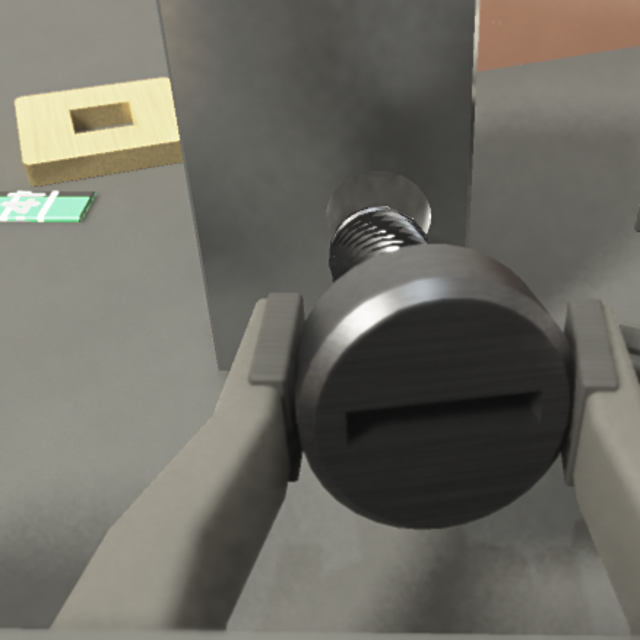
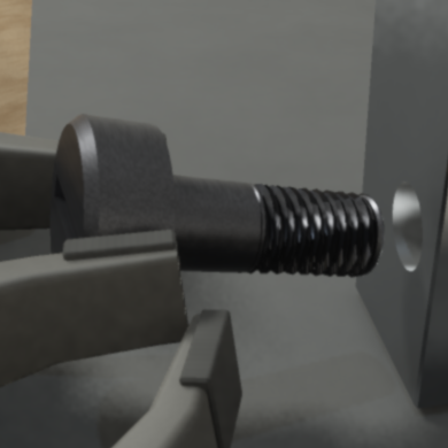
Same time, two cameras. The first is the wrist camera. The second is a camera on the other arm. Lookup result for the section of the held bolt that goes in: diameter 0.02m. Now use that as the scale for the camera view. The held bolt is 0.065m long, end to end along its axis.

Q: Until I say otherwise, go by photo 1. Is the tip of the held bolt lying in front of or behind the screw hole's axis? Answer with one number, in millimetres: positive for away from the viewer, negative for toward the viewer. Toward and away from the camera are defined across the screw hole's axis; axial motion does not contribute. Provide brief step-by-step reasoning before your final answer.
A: Photo 1: tip at (377, 252), screw hole at (378, 216)
Photo 2: tip at (363, 236), screw hole at (407, 226)
Let g be the gap along the axis, d the offset away from photo 1's camera, and s the offset to the right in photo 1
s ≈ 0.2 mm
In photo 1 it looks 7.0 mm out along the axis: 0.52 g + 0.85 d = 7.0
In photo 2 it looks 10.4 mm out along the axis: 0.94 g + 0.18 d - 0.27 s = 10.4
Solving: g = 10.8 mm, d = 1.6 mm
=> 1.6
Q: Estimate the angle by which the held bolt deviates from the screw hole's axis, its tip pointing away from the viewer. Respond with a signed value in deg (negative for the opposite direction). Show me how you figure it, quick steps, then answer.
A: Tip at (377, 252)
50 mm back along its center line: (424, 365)
If it were straight, that would be at (369, 436)
The difference has a component of 62.2 px toward the viewer
At about 4.93 px/mm, that's 62.2 / 4.93 = 12.6 mm
Its tail end leans asin(12.6 / 50) = 15° that way, so its tip points away from the viewer
=> 15
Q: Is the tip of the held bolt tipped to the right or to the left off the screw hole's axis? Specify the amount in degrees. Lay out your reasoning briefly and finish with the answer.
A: Tip at (377, 252)
50 mm back along its center line: (424, 365)
If it were straight, that would be at (369, 436)
The difference has a component of 50.7 px to the right
At about 6.72 px/mm, that's 50.7 / 6.72 = 7.5 mm
Its tail end leans asin(7.5 / 50) = 9° that way, so its tip points to the left
=> Left, 9 deg
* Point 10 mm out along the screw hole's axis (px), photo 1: (377, 243)
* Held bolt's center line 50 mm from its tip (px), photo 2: (148, 221)
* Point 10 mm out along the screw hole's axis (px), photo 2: (367, 229)
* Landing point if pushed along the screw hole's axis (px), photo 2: (406, 232)
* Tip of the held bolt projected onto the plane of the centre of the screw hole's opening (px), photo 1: (379, 223)
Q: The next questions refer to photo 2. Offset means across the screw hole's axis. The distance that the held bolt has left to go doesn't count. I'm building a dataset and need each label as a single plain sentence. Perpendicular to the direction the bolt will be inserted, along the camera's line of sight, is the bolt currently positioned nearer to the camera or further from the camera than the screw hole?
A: It is positioned further from the camera.
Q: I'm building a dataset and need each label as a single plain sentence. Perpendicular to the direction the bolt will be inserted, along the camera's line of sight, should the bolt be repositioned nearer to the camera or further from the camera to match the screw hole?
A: It should be repositioned nearer to the camera.
